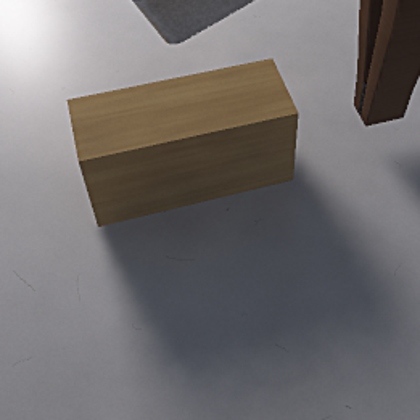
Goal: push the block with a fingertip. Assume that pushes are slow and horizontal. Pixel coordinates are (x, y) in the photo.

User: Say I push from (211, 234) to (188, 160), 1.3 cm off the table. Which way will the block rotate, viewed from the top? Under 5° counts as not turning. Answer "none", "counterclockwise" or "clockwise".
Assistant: none
